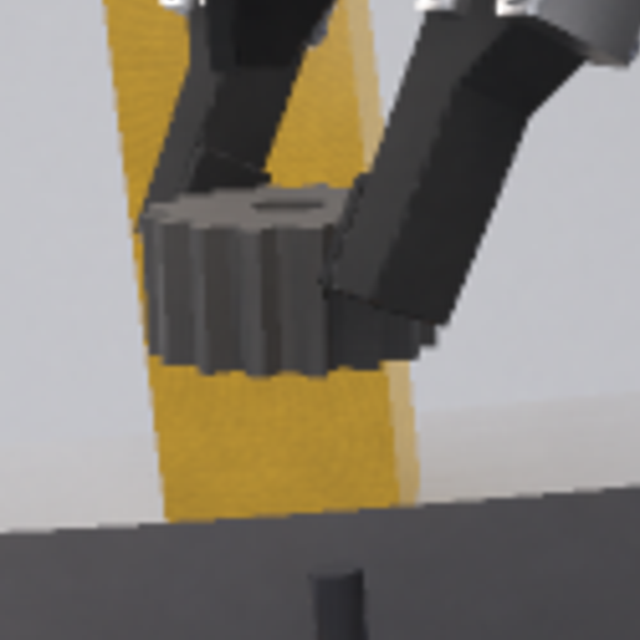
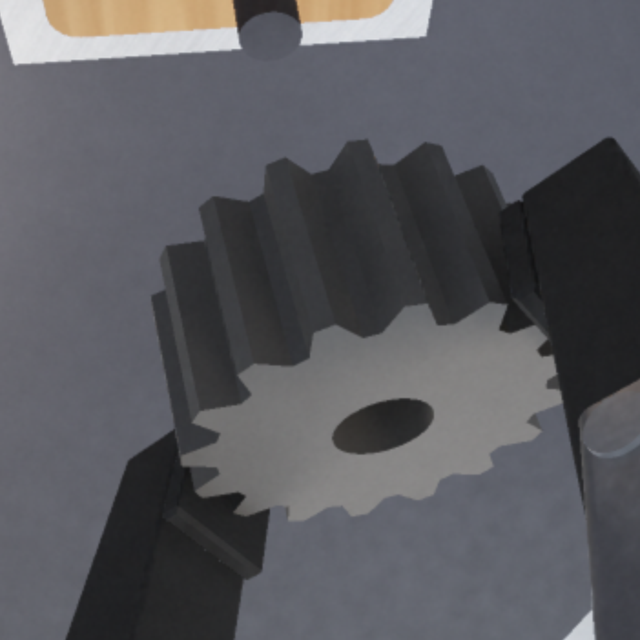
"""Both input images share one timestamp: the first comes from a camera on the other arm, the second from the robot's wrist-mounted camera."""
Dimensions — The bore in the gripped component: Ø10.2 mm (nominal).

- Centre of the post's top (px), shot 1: [335, 569]
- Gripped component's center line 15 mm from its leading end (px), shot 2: [373, 394]
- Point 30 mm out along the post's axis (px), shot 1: [313, 358]
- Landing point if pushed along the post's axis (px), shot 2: [294, 47]
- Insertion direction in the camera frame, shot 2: [-0.15, -0.88, 0.44]
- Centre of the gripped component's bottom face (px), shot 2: [336, 276]
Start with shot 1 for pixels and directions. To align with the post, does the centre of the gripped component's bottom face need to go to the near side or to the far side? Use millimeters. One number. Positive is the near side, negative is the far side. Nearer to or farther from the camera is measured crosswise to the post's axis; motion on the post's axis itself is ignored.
-2
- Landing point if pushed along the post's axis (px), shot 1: [318, 575]
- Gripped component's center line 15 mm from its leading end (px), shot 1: [289, 233]
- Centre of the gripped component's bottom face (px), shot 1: [293, 343]
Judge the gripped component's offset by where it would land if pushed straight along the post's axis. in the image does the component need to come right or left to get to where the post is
right
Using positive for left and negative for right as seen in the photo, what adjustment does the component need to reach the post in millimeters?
-2 mm
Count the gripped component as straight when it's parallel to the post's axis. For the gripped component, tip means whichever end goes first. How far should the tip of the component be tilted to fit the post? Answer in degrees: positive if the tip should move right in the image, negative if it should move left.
+4.2°
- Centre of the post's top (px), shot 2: [270, 37]
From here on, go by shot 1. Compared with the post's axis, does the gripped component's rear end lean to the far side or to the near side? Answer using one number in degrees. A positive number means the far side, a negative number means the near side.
-5.7
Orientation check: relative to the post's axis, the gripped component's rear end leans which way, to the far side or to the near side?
Near side
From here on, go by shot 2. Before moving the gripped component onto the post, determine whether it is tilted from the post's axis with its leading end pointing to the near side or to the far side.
Far side
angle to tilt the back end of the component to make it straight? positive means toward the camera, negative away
-4.5°
